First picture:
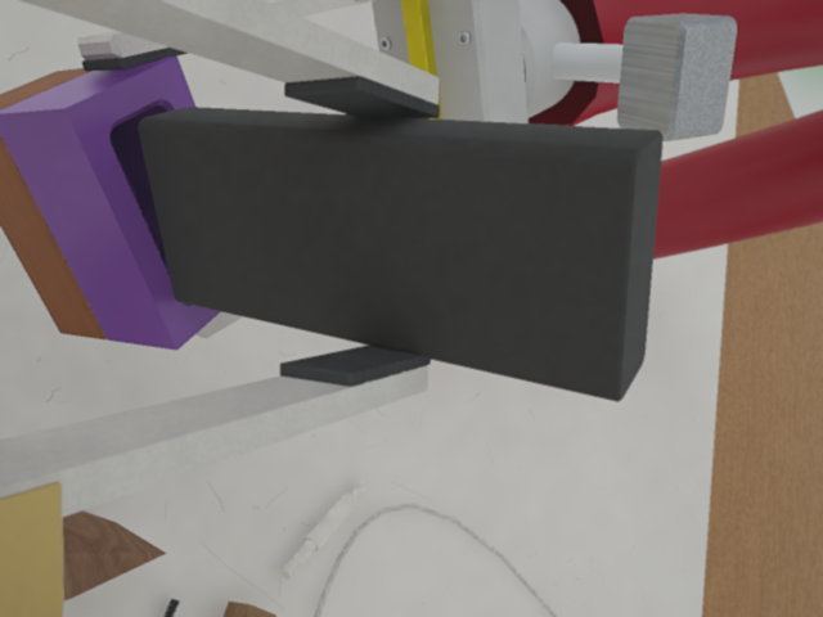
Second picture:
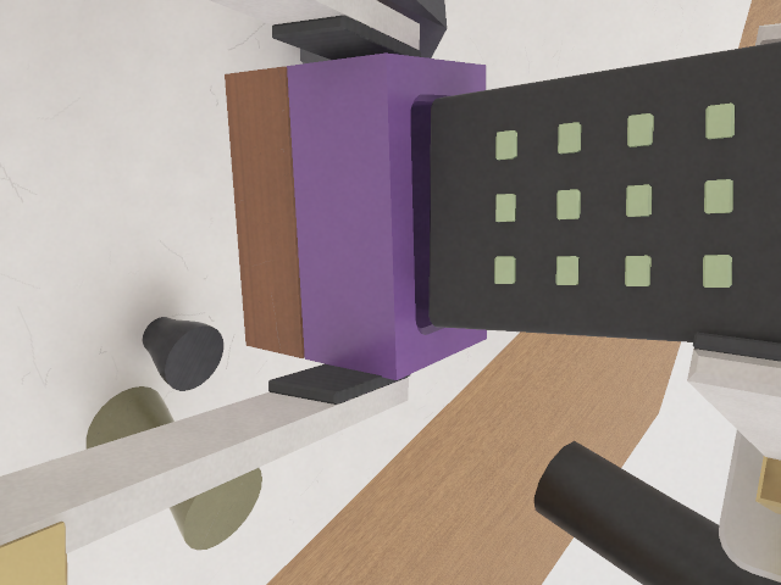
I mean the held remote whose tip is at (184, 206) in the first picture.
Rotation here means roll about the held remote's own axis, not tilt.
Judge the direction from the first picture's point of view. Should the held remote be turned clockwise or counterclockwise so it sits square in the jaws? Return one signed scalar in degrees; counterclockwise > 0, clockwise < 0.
-20
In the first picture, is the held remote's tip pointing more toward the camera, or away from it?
Away
